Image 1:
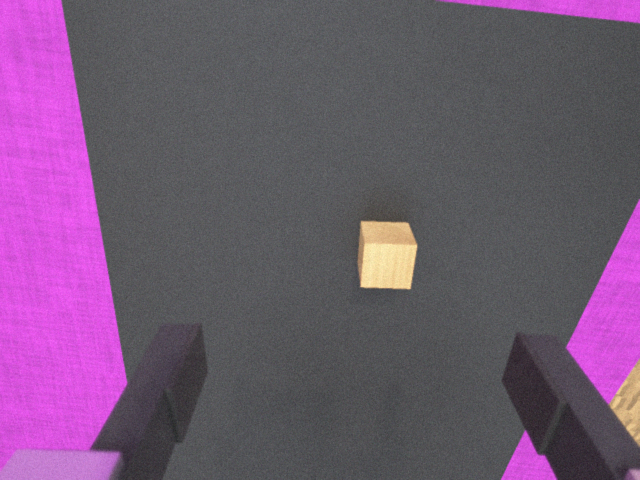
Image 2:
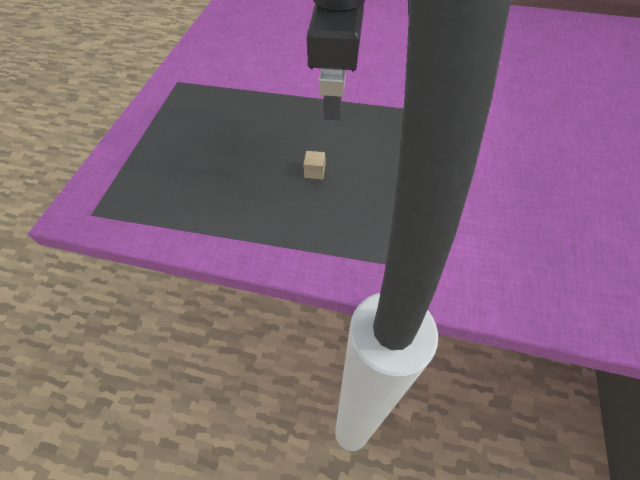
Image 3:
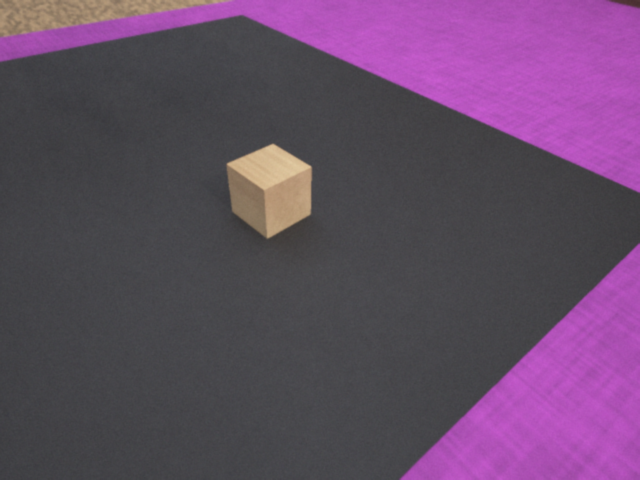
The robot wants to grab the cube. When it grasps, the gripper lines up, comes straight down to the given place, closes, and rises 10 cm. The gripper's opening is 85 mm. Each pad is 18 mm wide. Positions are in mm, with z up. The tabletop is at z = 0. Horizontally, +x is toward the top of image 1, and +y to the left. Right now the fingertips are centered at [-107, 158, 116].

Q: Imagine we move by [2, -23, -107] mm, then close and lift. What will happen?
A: The fingers miss it, and close on air.

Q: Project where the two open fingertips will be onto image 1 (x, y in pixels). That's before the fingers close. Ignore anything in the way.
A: [306, 199] and [472, 204]

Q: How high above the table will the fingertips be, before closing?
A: 9 mm
